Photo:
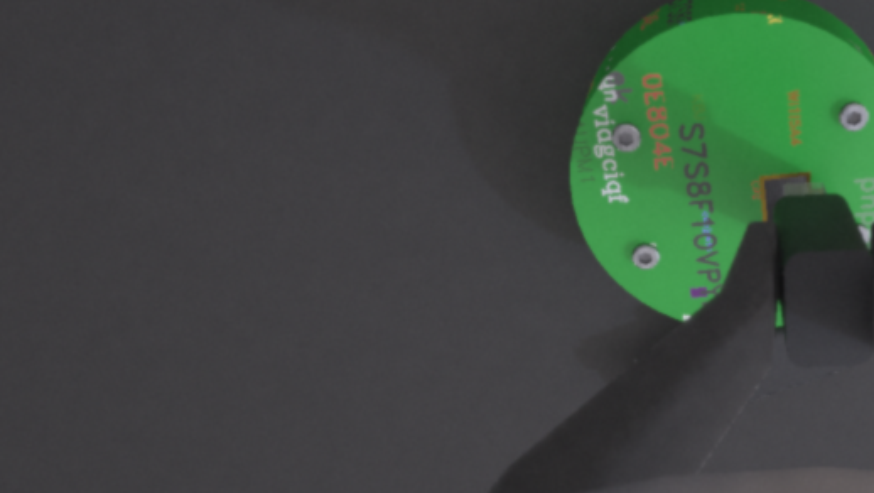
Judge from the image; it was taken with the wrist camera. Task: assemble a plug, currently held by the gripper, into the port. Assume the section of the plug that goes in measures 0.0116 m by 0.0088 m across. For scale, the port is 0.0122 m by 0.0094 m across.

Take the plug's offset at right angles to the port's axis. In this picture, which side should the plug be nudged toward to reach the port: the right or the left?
It should be nudged toward the left.
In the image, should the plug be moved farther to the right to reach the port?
No
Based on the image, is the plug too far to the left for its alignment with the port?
No
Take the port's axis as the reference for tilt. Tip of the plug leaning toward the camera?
No
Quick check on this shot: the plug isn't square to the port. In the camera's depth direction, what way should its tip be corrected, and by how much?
Toward the camera, 10°
